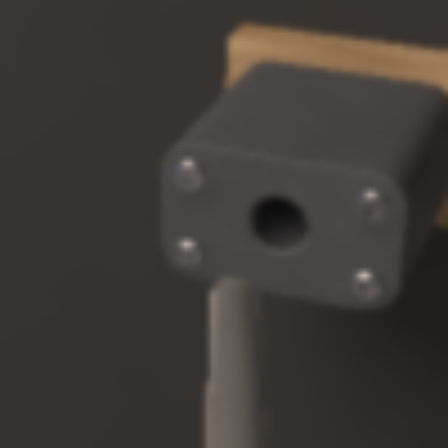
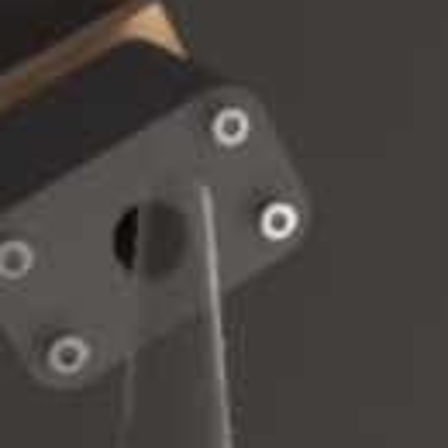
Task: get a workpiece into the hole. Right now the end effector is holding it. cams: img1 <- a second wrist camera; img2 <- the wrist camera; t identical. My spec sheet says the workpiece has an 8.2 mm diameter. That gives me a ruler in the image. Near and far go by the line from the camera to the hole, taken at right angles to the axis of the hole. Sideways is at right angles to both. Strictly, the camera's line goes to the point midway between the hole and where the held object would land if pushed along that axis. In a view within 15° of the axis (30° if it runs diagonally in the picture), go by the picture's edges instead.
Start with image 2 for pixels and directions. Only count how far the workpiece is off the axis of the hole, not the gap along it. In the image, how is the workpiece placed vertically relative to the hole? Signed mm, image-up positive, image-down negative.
+8.5 mm

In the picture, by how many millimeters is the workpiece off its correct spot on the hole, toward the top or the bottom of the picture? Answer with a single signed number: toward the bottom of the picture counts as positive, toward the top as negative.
-8.5 mm

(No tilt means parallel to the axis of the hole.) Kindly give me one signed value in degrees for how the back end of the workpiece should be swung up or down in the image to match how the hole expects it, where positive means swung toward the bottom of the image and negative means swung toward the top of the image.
-8°

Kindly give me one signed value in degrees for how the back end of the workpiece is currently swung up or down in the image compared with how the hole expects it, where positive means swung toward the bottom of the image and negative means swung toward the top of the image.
+8°

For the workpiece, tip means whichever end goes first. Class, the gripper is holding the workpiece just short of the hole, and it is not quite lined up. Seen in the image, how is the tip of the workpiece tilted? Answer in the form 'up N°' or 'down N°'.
up 8°

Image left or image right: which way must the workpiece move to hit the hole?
Image right

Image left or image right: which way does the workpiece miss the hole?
Image left

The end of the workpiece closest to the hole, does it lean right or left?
It leans right.

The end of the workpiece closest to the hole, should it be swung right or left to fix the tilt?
It should be swung left.
